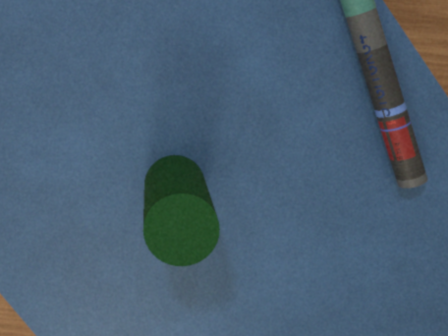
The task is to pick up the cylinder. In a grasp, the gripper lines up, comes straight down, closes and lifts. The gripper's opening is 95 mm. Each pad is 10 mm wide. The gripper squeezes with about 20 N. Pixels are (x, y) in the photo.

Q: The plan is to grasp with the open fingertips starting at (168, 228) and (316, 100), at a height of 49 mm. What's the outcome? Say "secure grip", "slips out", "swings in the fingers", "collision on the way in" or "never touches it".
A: collision on the way in
